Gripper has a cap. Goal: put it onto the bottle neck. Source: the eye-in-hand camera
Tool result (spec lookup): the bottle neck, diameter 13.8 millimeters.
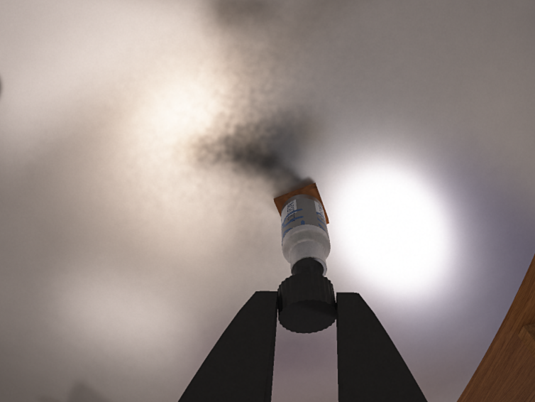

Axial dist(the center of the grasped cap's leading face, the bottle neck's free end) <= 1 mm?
no
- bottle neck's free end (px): (309, 270)
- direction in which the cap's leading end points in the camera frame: [-0.07, -0.62, 0.78]
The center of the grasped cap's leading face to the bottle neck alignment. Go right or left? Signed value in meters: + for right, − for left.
0.0021
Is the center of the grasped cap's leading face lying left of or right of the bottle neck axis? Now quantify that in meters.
left, 0.0021 m
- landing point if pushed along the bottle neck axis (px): (303, 274)
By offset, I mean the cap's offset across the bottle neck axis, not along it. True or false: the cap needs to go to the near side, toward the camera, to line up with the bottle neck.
True
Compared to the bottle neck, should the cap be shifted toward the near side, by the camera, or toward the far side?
Toward the near side, 1.6 mm.
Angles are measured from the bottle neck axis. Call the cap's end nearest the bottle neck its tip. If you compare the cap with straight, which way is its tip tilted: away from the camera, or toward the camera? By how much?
Toward the camera, 8 degrees
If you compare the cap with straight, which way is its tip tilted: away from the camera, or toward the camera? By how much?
Toward the camera, 8 degrees
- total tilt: 8°
